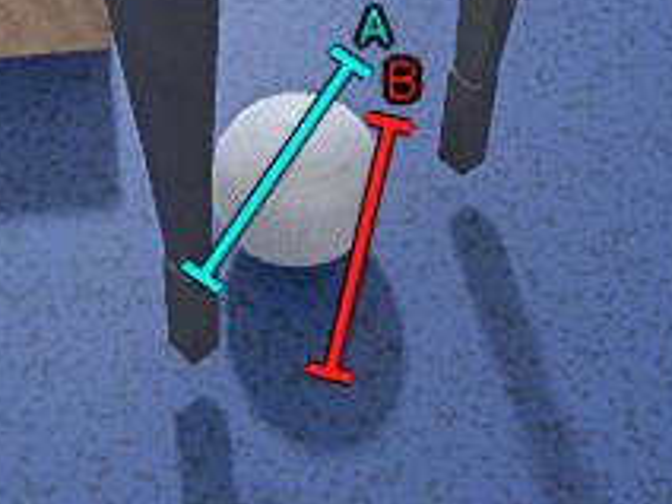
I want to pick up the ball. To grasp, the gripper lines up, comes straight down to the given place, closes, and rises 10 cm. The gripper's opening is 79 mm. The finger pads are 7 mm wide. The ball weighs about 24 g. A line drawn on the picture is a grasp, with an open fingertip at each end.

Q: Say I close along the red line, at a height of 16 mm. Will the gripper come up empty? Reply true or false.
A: true
